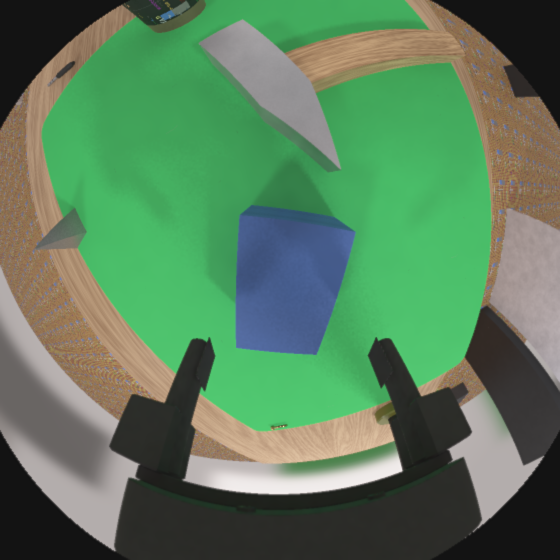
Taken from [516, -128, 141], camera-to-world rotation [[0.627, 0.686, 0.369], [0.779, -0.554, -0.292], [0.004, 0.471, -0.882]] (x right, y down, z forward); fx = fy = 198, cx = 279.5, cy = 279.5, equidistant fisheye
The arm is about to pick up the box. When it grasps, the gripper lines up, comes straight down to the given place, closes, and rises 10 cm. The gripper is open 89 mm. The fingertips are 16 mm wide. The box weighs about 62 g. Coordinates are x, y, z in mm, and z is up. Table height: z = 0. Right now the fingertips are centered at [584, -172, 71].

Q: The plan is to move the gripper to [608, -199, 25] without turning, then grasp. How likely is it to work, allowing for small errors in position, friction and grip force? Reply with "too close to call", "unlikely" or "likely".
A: too close to call
